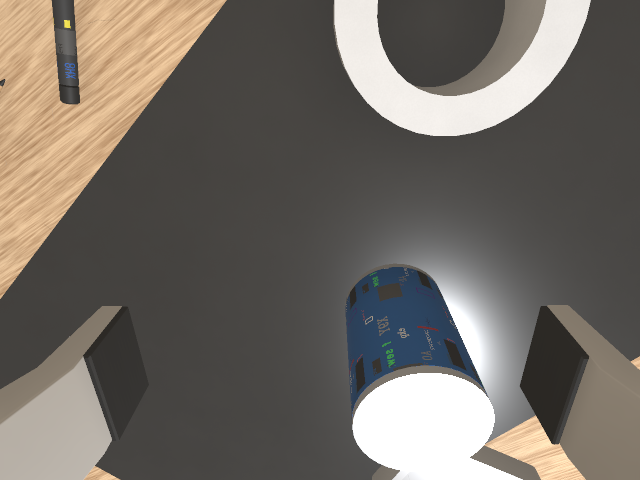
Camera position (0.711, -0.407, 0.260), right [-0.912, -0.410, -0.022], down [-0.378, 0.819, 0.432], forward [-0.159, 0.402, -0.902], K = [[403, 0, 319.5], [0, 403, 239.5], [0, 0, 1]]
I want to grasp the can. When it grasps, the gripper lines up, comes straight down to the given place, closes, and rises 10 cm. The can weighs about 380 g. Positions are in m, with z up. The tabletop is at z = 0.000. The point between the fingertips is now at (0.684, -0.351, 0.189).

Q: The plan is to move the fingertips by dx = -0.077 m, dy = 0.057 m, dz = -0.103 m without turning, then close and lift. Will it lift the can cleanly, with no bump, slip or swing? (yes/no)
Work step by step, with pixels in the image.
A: Open fingertips: (333, 342) and (495, 342)
Their height above the table: 0.086 m
Way in: clear.
The fingers overlap it by 0.024 m from their tips.
They meet a corner or a slope.
That's too steep for friction to hold.
Answer: no

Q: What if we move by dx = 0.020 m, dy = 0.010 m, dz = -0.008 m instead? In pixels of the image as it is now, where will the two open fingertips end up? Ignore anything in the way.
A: (63, 326) and (419, 326)

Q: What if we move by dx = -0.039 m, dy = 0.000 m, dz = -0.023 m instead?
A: (303, 339) and (607, 339)

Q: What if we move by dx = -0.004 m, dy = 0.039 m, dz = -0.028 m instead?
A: (160, 377) and (426, 378)

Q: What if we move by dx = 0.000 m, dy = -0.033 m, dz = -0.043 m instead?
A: (228, 168) and (533, 164)

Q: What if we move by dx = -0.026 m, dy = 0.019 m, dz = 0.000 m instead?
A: (221, 433) and (568, 435)

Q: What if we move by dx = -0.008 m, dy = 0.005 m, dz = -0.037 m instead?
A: (209, 288) and (488, 288)

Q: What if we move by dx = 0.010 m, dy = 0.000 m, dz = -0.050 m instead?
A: (174, 238) and (437, 236)
